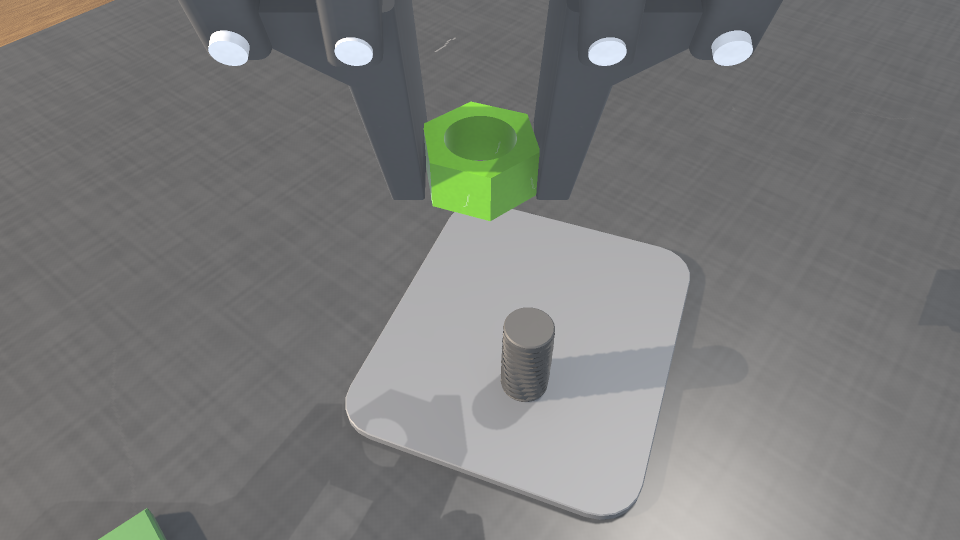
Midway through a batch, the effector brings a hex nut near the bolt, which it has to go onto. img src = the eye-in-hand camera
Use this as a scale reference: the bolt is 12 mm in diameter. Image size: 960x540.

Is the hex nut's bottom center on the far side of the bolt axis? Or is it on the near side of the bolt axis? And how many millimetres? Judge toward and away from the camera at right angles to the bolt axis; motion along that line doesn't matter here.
far side, 5.3 mm
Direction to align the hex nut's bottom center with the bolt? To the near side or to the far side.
near side
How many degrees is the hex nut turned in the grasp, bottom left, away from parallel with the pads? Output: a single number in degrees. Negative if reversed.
0
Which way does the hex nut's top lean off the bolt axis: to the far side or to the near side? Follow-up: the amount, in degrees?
0 degrees
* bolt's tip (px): (529, 326)
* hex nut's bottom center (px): (480, 181)
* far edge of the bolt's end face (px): (529, 306)
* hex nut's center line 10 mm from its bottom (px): (480, 138)
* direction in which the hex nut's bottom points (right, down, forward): [0.00, 0.66, 0.75]
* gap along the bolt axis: 37.1 mm
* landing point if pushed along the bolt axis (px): (480, 305)
